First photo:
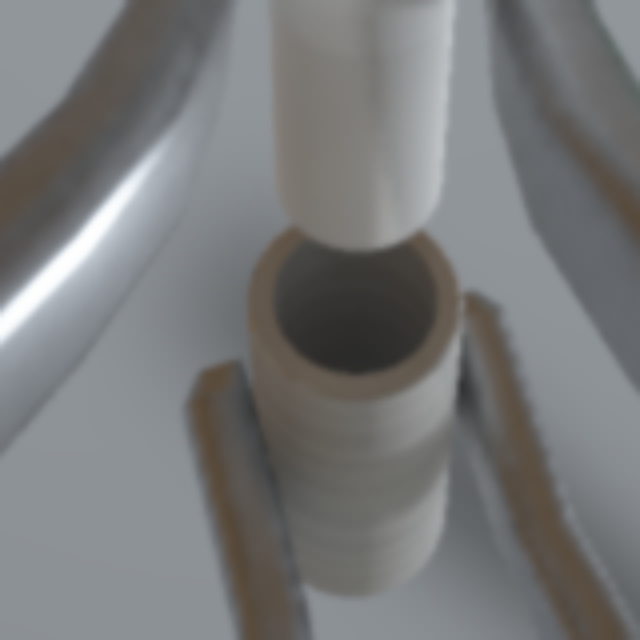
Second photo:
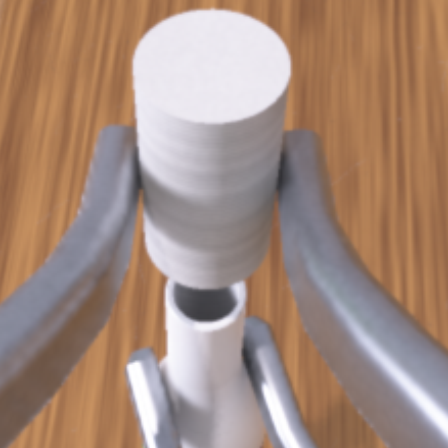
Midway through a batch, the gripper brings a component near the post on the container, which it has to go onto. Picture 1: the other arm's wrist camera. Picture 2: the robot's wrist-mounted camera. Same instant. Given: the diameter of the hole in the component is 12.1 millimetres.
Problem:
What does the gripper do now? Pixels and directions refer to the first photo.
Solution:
It's lined up and straight, so guide it straight on.
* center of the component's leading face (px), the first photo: (355, 297)
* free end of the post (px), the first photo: (357, 178)
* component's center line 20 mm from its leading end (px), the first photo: (352, 433)
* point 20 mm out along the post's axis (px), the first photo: (354, 336)
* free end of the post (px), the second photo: (206, 292)
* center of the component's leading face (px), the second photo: (207, 234)
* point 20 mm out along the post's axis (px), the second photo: (208, 210)
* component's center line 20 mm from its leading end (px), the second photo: (209, 135)
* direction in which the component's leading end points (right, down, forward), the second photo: [0.00, 0.68, 0.73]
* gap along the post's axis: 14.6 mm
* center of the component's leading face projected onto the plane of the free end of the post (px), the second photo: (206, 292)
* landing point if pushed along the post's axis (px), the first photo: (357, 178)
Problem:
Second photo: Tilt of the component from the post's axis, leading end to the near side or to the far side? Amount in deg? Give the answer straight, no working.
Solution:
0°
